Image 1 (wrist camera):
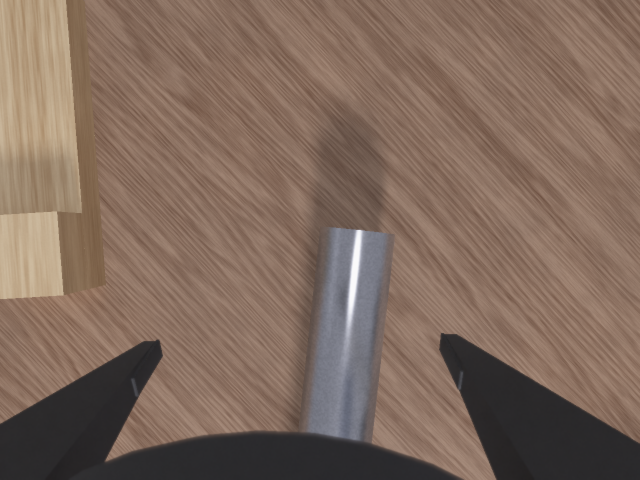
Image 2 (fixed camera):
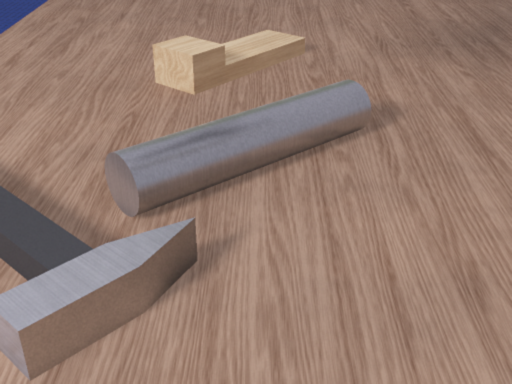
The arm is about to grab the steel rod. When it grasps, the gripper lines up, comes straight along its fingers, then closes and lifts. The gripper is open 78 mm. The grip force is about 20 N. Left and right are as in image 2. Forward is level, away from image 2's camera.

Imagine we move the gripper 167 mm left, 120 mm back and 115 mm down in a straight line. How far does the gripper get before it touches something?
About 159 mm
